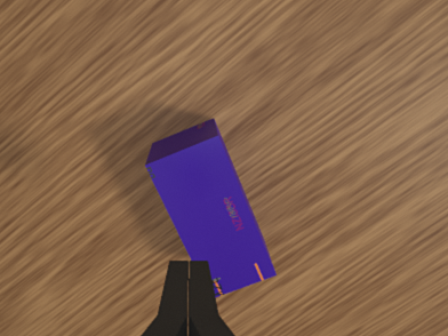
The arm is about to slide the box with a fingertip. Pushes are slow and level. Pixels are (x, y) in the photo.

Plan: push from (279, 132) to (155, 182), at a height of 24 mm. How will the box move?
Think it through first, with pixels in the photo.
In the photo, it goes mostly left.
The center of mass is at (212, 206). Projected to the push's height, it's at (212, 211).
The push's line passes above the center of mass.
Pushing left, above the center of mass, turns it counterclockwise.
Answer: It slides, and turns counterclockwise by about 55° (seen from above).
